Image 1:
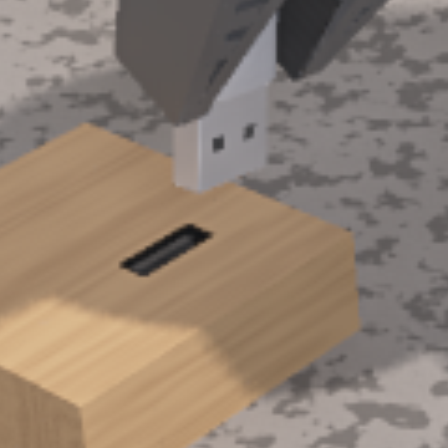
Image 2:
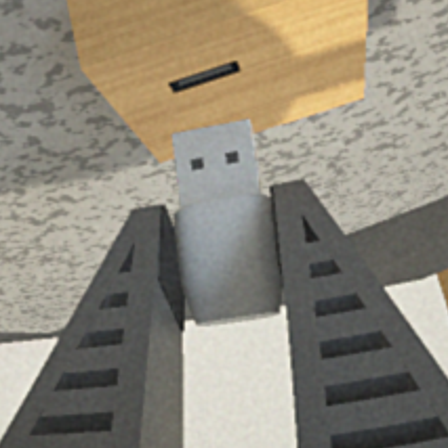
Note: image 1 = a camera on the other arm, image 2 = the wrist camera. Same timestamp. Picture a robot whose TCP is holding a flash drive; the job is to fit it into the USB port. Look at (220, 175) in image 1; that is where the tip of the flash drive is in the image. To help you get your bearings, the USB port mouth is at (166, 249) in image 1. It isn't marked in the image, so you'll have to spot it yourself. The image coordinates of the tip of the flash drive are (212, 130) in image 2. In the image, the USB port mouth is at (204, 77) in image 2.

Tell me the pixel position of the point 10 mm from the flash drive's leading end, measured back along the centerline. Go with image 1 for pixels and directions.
(221, 99)

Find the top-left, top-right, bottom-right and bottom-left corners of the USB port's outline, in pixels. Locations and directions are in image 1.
(116, 265), (187, 222), (216, 234), (144, 278)

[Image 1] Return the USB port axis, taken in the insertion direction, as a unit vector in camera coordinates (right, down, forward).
[0.05, 0.92, 0.38]

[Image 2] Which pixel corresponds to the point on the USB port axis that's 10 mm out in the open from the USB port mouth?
(220, 128)

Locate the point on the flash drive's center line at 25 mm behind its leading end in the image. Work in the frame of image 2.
(234, 292)

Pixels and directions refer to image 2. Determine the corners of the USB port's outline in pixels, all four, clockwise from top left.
(167, 82), (237, 59), (241, 71), (173, 94)

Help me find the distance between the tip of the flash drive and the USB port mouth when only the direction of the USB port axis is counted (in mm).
14.2 mm

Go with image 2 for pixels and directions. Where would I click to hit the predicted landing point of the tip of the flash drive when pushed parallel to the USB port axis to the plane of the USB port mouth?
(189, 51)

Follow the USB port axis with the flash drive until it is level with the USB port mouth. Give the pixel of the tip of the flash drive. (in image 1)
(229, 274)

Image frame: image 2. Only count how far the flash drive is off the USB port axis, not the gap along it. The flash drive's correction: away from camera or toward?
Away from the camera.

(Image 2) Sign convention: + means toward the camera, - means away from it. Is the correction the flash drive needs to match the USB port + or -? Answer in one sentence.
The correction is -.

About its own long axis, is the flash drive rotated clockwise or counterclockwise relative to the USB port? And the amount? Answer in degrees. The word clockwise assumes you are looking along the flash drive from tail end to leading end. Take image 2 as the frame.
counterclockwise, 0.2°

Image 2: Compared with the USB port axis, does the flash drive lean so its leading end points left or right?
right

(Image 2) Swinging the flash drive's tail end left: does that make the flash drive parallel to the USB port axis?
no
